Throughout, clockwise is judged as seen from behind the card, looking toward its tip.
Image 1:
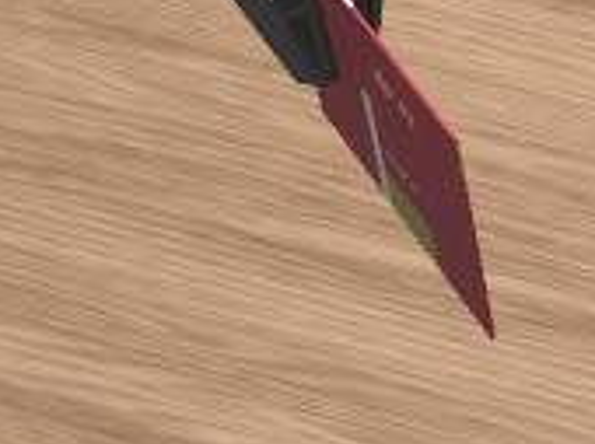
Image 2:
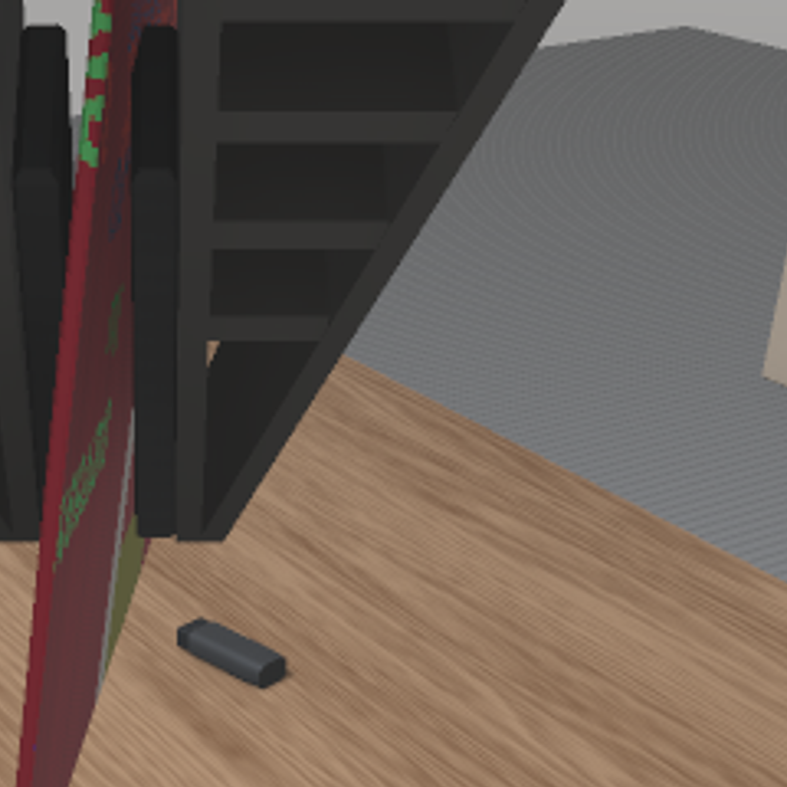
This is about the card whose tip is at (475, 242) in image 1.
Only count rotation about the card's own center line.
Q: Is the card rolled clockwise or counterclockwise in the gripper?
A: clockwise

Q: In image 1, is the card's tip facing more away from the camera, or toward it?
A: toward

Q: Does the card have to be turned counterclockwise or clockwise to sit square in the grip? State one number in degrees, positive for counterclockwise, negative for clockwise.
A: +8
